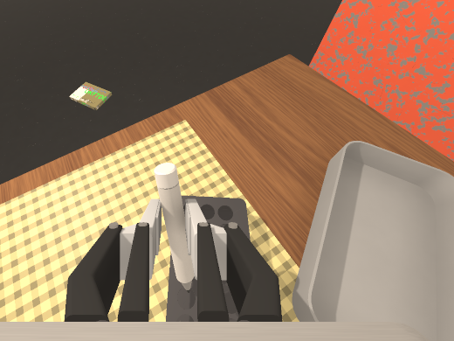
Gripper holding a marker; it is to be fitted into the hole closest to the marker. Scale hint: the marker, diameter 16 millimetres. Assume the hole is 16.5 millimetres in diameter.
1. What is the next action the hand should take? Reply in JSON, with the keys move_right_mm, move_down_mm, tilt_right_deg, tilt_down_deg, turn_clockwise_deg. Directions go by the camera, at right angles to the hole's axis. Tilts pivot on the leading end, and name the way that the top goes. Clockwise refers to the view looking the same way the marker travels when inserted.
{"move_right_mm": -2.2, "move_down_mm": 4.3, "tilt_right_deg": 6, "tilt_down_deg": 32, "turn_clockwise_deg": 0}

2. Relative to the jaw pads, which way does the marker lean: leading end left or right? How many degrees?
8.8 degrees right
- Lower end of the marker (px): (188, 292)
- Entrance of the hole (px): (186, 298)
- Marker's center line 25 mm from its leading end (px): (184, 272)
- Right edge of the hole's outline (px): (195, 298)
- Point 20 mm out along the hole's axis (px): (186, 297)
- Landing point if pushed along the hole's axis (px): (188, 292)
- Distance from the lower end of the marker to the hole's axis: 4.9 mm
